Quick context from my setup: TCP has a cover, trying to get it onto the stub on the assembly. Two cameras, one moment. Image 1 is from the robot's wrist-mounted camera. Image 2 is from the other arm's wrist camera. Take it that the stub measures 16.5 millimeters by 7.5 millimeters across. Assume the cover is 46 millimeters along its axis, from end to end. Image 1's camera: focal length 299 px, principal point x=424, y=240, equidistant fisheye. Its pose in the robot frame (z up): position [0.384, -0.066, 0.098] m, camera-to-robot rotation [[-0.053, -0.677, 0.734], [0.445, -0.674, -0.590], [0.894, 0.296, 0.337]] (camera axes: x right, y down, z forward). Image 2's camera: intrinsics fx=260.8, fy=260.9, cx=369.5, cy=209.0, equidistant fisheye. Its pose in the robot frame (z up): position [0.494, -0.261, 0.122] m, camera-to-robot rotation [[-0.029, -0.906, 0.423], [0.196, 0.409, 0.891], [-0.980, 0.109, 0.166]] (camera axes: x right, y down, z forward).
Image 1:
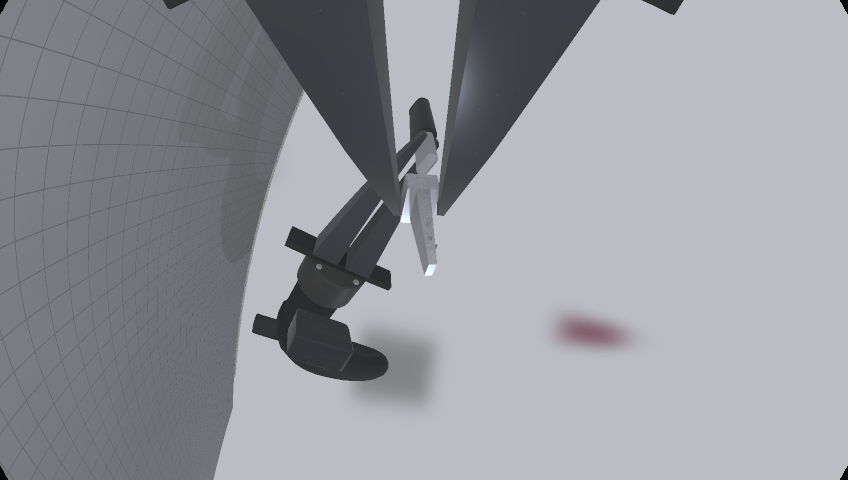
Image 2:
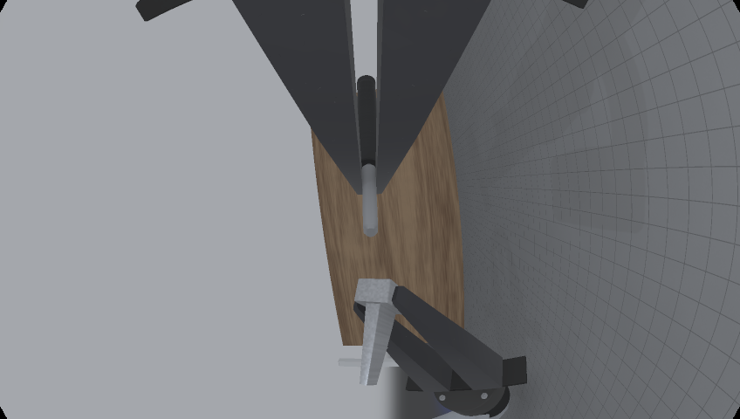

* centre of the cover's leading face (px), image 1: x=417, y=191
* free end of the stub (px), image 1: x=427, y=166
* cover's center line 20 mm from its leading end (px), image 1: x=422, y=222
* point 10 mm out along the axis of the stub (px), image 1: x=428, y=174
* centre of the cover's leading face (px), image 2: x=385, y=287
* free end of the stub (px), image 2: x=370, y=232
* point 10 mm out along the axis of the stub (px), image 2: x=371, y=251
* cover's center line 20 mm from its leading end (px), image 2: x=378, y=328
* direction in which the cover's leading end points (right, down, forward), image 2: [0.17, -0.84, 0.52]
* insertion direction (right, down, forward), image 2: [-0.03, -0.91, 0.42]
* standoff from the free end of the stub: 29 mm
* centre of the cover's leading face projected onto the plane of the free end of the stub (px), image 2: x=382, y=229
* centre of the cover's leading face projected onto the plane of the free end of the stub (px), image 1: x=415, y=165
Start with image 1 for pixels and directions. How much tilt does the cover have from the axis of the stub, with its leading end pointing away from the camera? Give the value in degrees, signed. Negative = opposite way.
-13
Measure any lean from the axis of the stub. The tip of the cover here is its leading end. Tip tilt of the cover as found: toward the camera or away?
As found, the tip is tilted 13° toward the camera.
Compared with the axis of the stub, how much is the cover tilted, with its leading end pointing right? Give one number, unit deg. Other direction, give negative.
-4
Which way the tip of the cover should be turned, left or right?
It should be turned to the right.
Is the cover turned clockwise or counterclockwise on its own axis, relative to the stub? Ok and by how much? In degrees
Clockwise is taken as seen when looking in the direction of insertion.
27° counterclockwise
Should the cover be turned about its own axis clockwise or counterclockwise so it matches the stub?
clockwise
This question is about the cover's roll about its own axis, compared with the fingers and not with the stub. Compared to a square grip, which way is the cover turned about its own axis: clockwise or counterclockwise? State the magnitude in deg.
10° clockwise
